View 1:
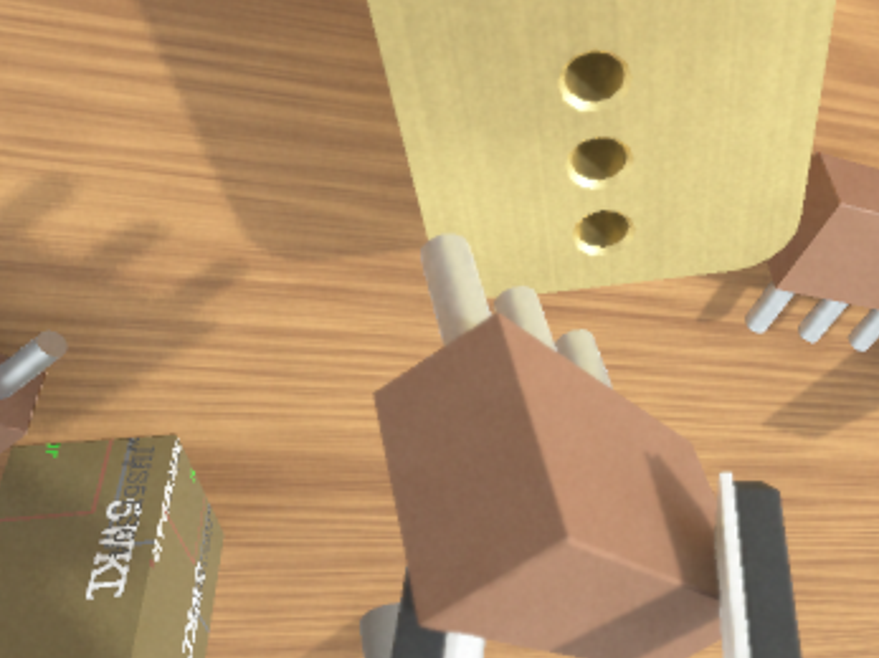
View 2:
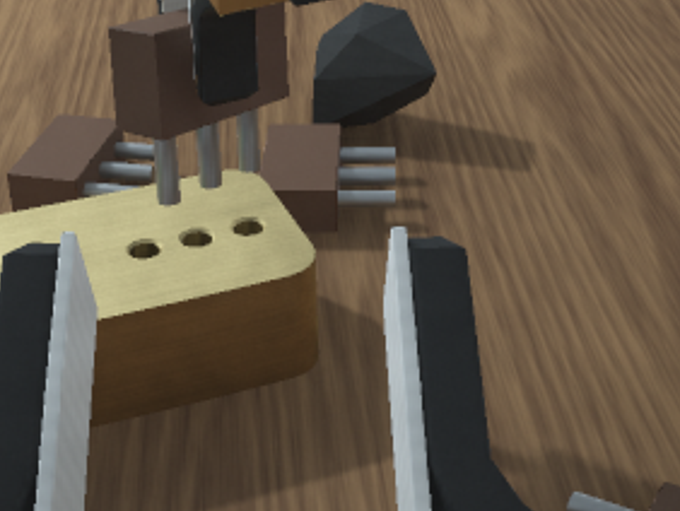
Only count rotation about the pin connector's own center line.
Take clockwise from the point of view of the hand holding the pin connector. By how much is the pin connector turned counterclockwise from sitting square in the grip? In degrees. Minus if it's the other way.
29
